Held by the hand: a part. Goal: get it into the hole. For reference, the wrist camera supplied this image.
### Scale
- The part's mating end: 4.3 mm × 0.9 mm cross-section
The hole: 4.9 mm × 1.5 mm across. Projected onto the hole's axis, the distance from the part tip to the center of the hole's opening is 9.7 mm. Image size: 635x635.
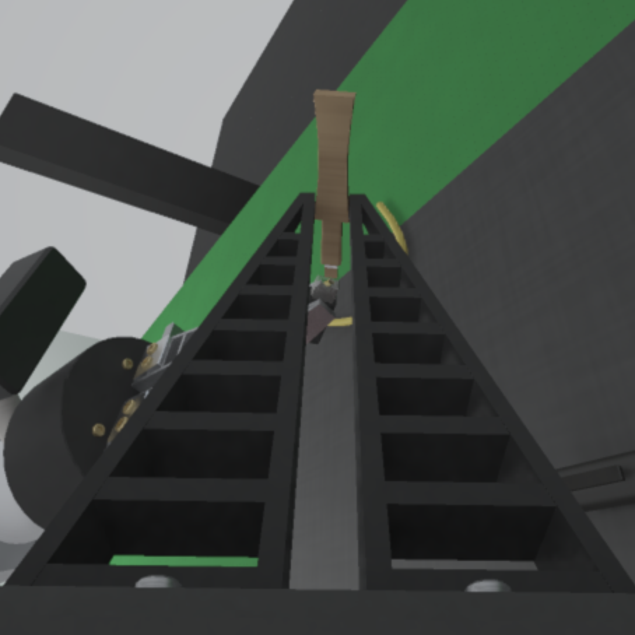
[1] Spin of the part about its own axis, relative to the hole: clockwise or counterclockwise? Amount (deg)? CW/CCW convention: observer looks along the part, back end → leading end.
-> Can't tell exactly from this view: somewhere between 24 degrees clockwise and 21 degrees counterclockwise. A closer look or another angle would help.

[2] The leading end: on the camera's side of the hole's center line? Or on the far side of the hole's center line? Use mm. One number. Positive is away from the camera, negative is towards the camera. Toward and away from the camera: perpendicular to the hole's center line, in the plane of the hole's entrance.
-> -9.7

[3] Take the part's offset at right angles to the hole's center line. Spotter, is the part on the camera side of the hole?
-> Yes

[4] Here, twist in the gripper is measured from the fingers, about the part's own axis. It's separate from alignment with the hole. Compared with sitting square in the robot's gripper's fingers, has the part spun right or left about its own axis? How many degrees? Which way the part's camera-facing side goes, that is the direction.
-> Unclear from this view: probably between 37 degrees left and 8 degrees right. I'd look again from closer, or from another side.

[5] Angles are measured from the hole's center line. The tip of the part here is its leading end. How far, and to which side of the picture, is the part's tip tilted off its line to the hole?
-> 17° to the right

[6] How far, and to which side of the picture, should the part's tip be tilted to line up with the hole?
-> 17° to the left

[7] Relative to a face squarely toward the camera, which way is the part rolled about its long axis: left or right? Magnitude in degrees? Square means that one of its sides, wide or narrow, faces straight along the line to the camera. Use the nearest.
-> Unclear from this view: somewhere between 44 degrees left and 1 degree right. I'd look again from closer, or from another side.

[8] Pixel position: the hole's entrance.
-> [328, 281]

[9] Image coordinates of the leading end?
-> [331, 277]

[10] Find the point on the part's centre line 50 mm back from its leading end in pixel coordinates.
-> [333, 141]

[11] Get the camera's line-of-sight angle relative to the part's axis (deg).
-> 52 degrees

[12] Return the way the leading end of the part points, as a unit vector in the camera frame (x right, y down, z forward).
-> [-0.02, 0.86, 0.50]

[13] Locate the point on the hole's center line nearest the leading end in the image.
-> [336, 261]

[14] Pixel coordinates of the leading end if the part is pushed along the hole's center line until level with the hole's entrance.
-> [322, 297]
